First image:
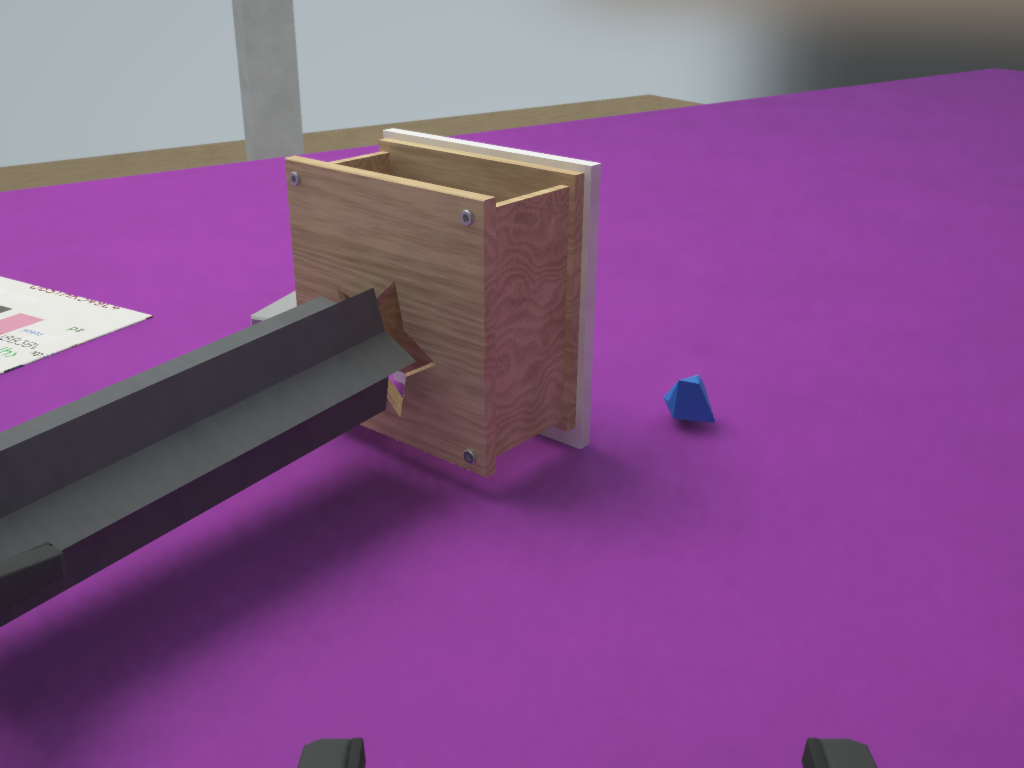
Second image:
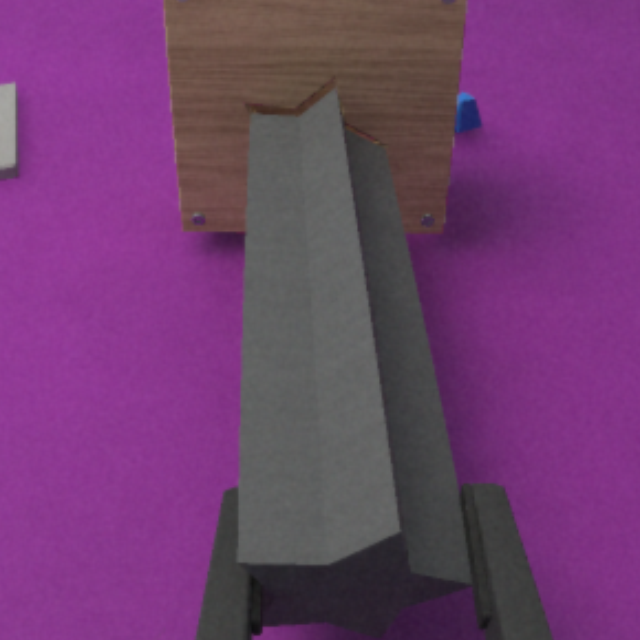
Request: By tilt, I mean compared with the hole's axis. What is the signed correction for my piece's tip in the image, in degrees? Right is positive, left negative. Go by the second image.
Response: 2.5°
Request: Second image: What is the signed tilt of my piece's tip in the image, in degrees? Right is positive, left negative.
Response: -2.5°
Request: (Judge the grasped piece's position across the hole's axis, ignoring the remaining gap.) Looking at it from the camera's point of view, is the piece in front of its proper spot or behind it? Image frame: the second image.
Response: front
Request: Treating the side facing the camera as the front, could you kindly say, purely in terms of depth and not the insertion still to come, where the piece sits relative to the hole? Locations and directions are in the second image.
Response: In front of it
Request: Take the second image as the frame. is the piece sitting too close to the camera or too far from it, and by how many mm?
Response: too close to the camera, 2 mm
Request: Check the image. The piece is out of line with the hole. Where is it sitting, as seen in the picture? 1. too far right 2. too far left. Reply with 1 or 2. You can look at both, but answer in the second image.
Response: 1
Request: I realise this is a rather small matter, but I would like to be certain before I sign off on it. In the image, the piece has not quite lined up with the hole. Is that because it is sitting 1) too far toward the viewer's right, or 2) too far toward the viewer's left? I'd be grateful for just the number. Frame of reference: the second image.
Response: 1
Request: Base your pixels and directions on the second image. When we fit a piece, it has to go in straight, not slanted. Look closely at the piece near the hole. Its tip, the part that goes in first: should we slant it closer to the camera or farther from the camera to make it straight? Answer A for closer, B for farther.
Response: B
